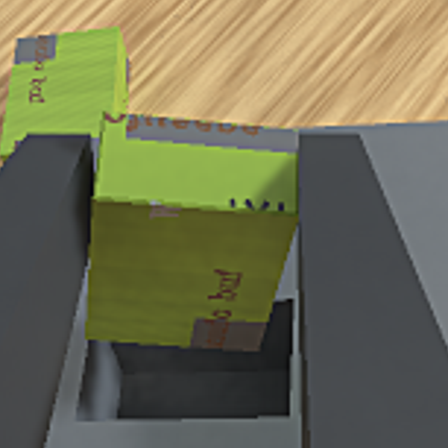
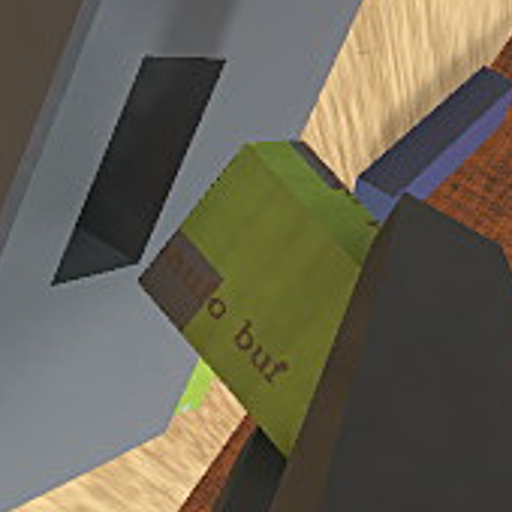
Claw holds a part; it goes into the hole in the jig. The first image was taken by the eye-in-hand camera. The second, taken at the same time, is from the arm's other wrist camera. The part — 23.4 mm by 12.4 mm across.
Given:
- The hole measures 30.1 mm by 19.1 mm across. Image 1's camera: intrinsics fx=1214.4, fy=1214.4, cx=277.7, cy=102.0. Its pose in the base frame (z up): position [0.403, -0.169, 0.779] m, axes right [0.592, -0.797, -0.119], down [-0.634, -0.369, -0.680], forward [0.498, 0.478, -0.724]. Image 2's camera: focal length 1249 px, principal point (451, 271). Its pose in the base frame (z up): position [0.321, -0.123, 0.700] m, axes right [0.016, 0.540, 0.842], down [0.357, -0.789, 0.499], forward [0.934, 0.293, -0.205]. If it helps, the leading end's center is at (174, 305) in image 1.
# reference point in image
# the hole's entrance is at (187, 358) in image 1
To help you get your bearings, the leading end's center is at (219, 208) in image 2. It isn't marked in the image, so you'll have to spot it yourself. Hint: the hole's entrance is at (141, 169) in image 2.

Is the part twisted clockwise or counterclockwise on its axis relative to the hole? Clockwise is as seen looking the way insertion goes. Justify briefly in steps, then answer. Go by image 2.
Across its leading end, its midline runs from (166, 273) to (274, 138)
Matched to the hole, that would run from (164, 274) to (276, 138)
So it's rolled about 2° counterclockwise
So: Counterclockwise
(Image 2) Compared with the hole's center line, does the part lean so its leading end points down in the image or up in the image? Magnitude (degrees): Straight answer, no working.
Up, 16°
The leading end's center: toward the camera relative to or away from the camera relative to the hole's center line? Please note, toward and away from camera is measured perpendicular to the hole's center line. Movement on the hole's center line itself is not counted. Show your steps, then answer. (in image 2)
Image 2: leading end at (219, 208), hole at (141, 169)
Image 1: leading end at (174, 305), hole at (187, 358)
Let g be the gap along the axis, d the offset away from image 2's camera, and s the offset downward in image 2
s ≈ -0.9 mm
In image 2 it looks 10.2 mm out along the axis: 0.9 g + 0.44 d = 10.2
In image 1 it looks 0.6 mm across the axis (right is positive): 0.66 d + 0.75 s = 0.6
Solving: g = 10.4 mm, d = 1.9 mm
So: Away
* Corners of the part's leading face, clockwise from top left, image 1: (93, 260), (258, 272), (257, 352), (84, 340)
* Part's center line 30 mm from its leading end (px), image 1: (195, 185)
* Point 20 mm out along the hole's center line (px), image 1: (160, 278)
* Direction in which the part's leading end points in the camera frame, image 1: [-0.15, 0.61, 0.78]
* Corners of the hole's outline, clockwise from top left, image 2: (144, 56), (227, 58), (139, 263), (49, 286)
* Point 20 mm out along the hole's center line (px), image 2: (275, 250)
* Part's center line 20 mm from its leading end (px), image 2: (325, 328)
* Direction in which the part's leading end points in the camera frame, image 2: [-0.66, -0.72, 0.20]
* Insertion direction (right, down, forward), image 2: [-0.84, -0.50, 0.20]
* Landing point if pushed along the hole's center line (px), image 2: (150, 166)
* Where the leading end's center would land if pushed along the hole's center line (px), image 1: (187, 346)
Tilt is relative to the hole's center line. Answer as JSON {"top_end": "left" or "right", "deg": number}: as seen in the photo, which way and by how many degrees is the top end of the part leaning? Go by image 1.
{"top_end": "right", "deg": 13}
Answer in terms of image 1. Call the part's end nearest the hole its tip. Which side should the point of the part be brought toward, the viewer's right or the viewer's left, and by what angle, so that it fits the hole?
The viewer's right, 13°
